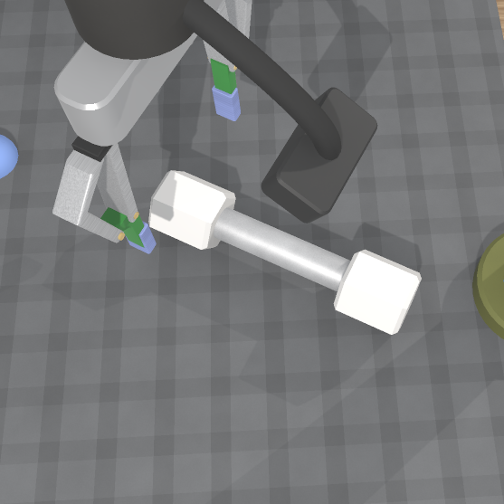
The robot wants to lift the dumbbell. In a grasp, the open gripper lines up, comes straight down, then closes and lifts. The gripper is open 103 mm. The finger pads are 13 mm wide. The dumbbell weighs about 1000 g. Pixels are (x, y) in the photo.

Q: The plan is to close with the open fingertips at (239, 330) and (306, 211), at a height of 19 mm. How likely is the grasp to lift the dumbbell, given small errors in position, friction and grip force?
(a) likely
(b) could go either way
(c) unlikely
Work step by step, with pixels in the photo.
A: Way in: clear.
The fingers overlap it by 15 mm from their tips.
Width at the pads: 24 mm
Once gripped, the pads press on it head-on.
Weight: about 1000 g
Center of mass: (283, 249), 1 mm horizontally from the middle of where it's gripped
The pads can hold that.
Answer: a
